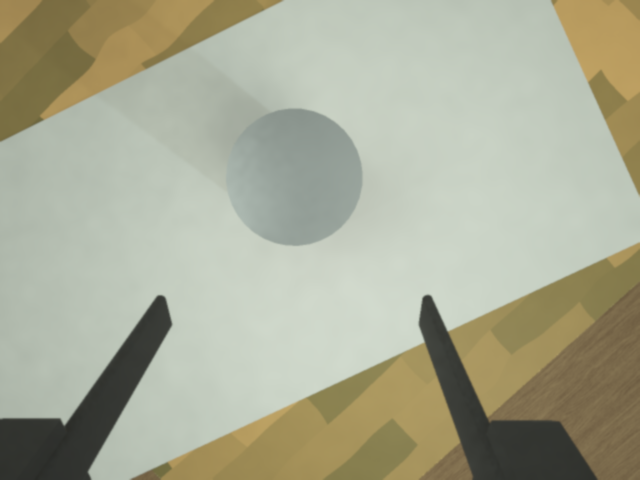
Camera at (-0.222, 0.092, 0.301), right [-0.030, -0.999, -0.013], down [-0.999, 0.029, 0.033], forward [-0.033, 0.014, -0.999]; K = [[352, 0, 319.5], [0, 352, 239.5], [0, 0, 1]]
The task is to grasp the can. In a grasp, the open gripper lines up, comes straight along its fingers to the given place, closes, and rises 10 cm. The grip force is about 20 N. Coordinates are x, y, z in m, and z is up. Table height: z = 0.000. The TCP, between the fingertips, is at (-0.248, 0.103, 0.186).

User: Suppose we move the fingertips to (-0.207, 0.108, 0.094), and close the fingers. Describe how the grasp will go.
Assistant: It's held firmly, and lifts cleanly.

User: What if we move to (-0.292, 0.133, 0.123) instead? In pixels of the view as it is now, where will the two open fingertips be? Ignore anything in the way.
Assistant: (168, 367) and (327, 368)

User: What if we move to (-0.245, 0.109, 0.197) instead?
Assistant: (132, 309) and (407, 309)

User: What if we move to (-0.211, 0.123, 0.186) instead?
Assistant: (105, 198) and (355, 197)

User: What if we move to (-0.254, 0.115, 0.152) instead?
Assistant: (176, 305) and (368, 304)
